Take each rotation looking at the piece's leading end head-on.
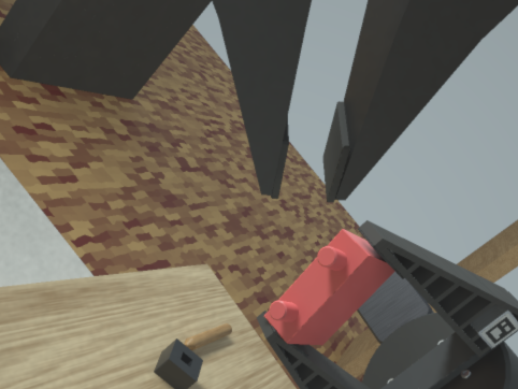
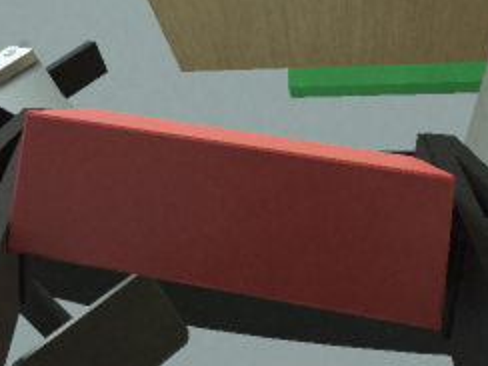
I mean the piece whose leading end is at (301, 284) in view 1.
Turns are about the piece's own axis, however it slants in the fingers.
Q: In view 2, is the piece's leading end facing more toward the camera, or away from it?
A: away

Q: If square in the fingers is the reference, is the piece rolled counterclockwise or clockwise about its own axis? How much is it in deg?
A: 5 deg counterclockwise
